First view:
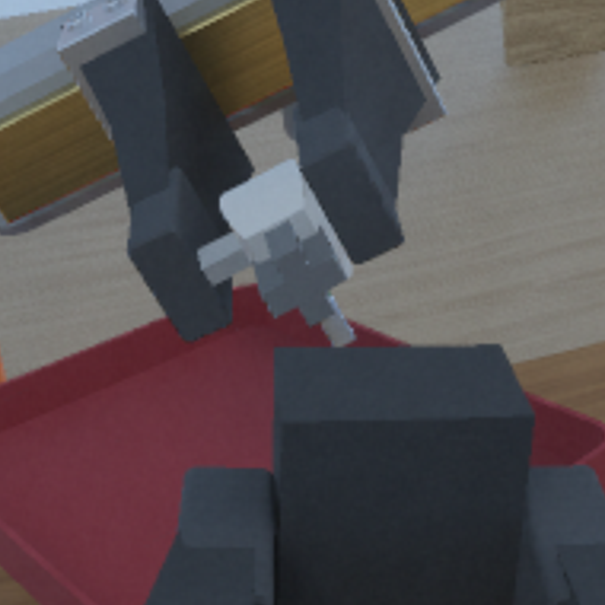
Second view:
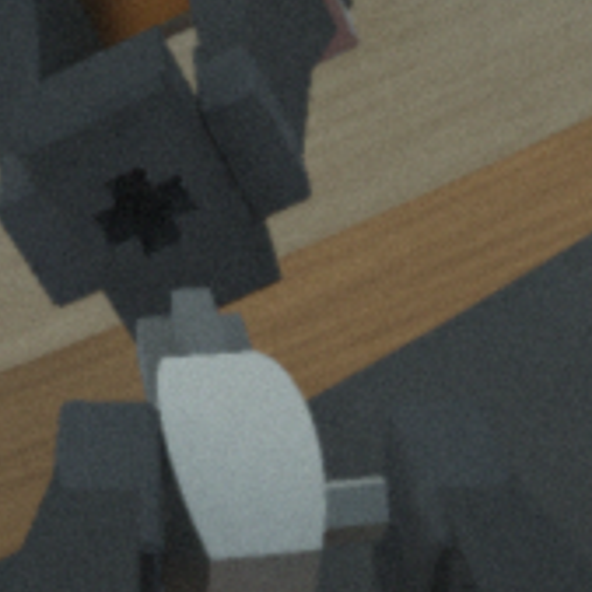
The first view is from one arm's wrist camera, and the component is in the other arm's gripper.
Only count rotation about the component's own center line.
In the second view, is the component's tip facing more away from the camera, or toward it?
Away
